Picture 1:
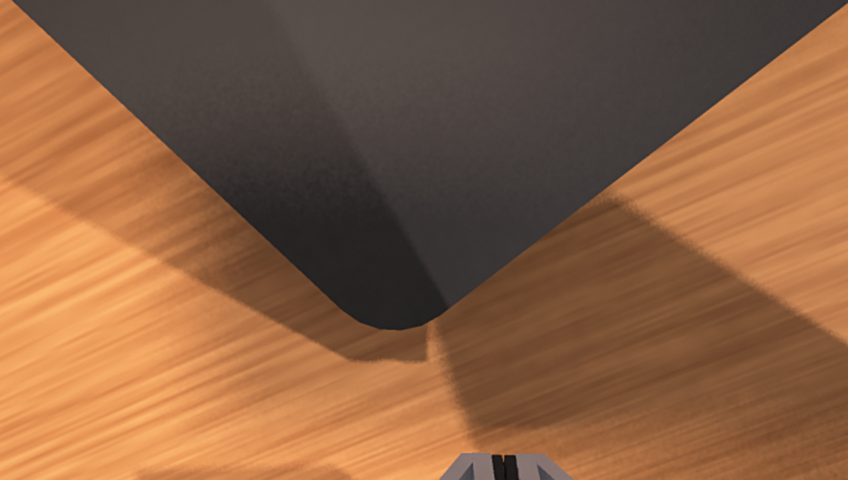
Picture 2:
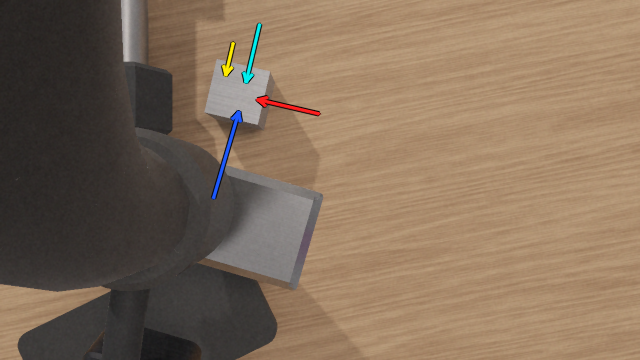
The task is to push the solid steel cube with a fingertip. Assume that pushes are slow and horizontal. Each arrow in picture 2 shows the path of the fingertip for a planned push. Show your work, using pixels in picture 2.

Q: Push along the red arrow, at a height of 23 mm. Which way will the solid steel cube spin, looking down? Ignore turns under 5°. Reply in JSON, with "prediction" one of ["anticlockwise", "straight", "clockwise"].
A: Center of mass: (241, 96)
Path: (318, 113) to (258, 99)
Looking along the push, its line passes 1 mm left of the center of mass.
That leaves almost no lever to turn it.
Answer: {"prediction": "straight"}
